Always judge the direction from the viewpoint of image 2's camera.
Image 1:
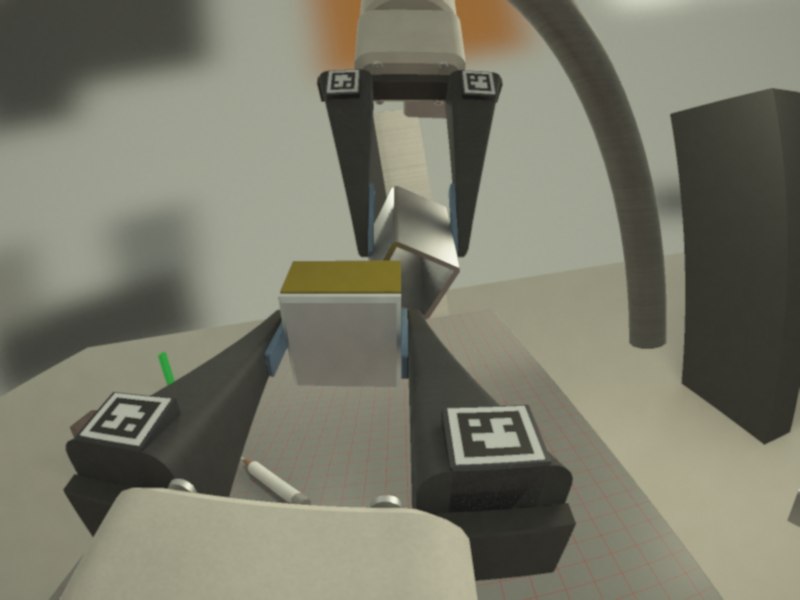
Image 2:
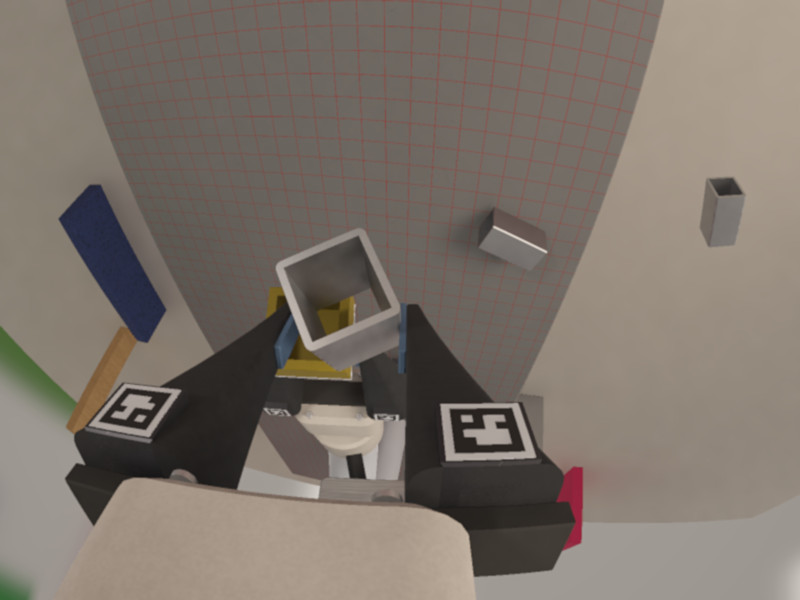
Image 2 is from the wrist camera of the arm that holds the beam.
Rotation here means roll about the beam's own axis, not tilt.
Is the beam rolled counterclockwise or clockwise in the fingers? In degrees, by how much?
Counterclockwise, 25°
